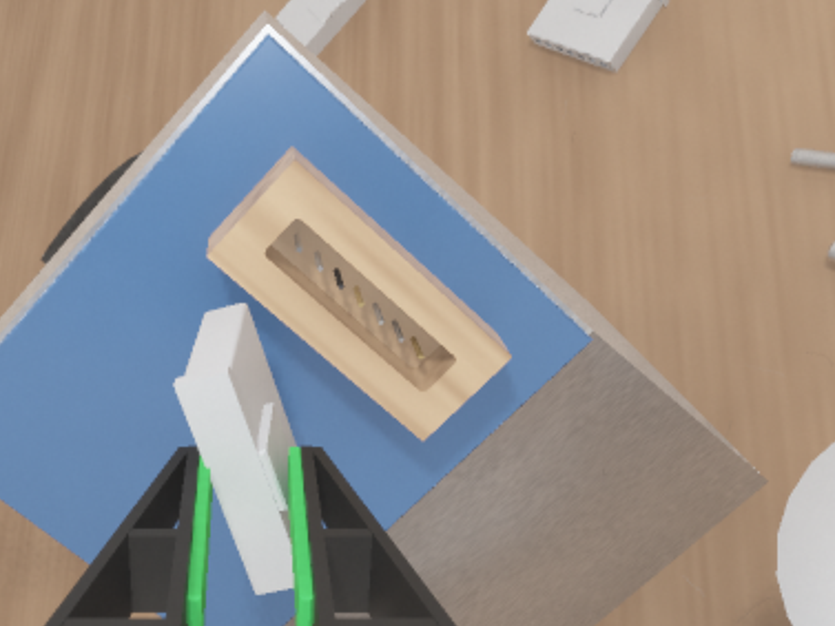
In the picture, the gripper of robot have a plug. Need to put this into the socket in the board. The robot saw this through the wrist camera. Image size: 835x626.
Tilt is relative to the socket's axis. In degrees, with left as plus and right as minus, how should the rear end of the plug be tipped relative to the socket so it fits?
-6.1°
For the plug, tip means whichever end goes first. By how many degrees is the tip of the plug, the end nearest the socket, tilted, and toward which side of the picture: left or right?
6.1° to the right
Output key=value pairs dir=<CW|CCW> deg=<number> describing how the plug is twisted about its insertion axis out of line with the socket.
dir=CW deg=30.3
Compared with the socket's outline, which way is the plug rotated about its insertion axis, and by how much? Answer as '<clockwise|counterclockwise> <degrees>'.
clockwise 30.3
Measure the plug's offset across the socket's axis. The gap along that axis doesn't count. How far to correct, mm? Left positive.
-17.4 mm
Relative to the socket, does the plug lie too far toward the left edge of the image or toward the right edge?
It lies too far toward the left edge.
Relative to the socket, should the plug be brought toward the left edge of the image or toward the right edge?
It should be brought toward the right edge.
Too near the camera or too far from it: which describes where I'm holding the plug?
Too far from it.
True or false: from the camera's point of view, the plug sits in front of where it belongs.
False
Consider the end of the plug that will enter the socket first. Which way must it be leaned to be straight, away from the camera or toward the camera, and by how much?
Away from the camera, 3.8°
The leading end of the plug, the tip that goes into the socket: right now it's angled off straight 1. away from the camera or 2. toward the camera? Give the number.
2
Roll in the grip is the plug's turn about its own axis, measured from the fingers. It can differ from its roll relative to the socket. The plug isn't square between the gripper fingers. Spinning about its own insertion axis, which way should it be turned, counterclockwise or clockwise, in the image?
clockwise
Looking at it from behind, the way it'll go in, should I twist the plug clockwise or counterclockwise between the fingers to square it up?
clockwise
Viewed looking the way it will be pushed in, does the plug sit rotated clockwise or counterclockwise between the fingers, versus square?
counterclockwise
